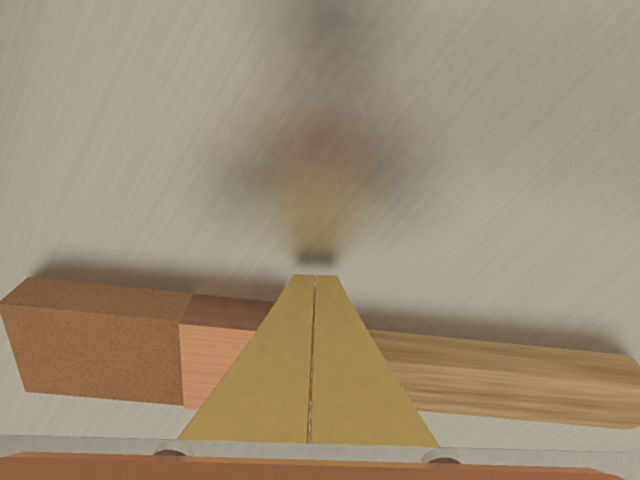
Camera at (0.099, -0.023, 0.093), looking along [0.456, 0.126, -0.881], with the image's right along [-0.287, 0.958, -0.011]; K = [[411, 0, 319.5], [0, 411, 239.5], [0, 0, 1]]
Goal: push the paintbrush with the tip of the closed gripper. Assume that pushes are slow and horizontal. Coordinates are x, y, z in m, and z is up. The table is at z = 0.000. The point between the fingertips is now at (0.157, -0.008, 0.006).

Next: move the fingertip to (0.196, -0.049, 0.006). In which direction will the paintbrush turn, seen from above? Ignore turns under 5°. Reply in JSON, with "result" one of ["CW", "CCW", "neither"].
{"result": "CCW"}

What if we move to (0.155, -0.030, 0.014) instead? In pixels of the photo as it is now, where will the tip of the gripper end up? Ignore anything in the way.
(223, 276)
